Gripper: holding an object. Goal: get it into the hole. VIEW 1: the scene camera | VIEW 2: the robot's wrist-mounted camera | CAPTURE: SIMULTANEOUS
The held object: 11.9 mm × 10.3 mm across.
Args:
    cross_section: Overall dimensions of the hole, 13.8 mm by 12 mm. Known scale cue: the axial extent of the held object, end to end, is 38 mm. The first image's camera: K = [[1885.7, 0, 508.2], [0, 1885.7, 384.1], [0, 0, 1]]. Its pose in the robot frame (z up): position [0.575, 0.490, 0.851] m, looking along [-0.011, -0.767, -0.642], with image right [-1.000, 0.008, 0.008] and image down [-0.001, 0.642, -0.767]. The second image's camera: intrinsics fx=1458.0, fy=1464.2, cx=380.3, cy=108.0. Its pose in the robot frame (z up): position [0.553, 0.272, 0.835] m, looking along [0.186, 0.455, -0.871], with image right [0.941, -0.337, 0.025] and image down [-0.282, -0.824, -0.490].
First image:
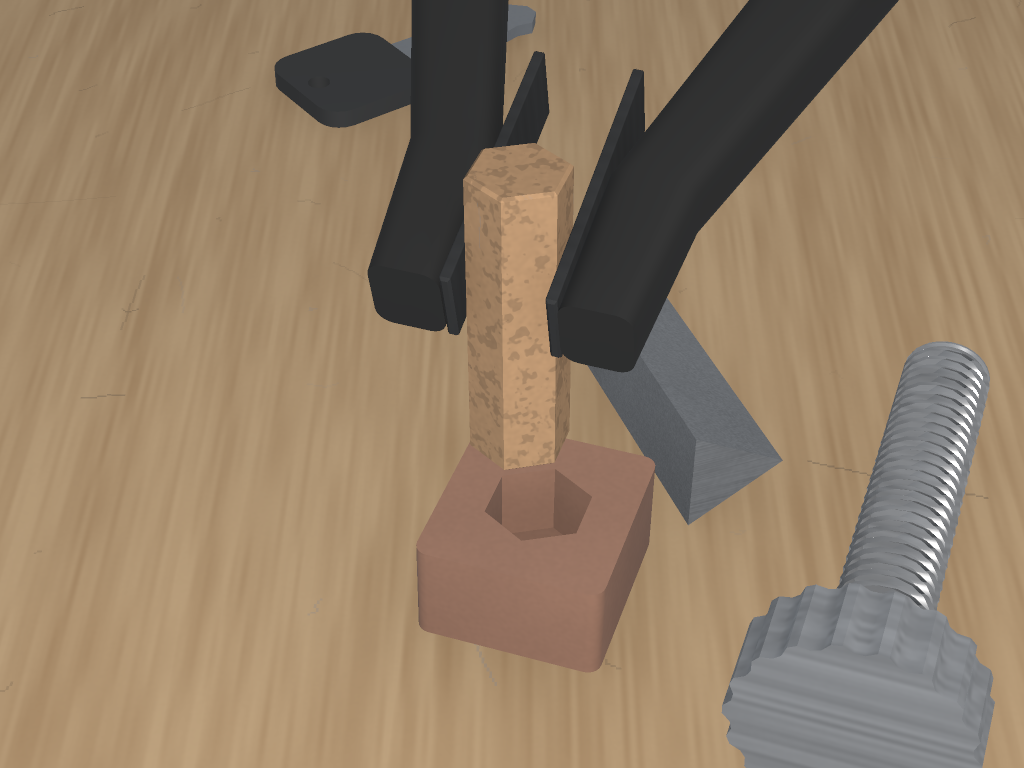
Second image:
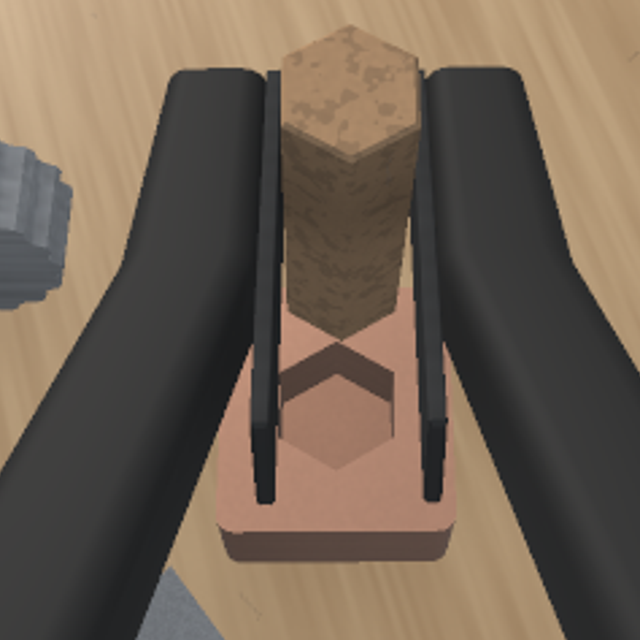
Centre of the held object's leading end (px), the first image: (520, 439)
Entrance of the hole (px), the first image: (538, 504)
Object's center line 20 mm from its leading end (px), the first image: (519, 303)
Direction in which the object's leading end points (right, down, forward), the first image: [0.01, 0.77, 0.63]
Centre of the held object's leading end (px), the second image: (341, 283)
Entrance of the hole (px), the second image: (336, 404)
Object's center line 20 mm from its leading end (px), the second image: (345, 193)
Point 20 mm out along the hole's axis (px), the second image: (336, 335)
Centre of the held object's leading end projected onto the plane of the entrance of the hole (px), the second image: (341, 343)
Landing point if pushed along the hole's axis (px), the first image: (518, 538)
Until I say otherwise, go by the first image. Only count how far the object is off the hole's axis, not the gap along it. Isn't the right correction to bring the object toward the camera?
No
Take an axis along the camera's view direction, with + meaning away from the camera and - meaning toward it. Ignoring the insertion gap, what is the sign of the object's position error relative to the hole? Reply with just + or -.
-
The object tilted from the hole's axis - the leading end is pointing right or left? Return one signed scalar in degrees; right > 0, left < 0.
1
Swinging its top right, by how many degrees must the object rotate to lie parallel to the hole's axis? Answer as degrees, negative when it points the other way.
1
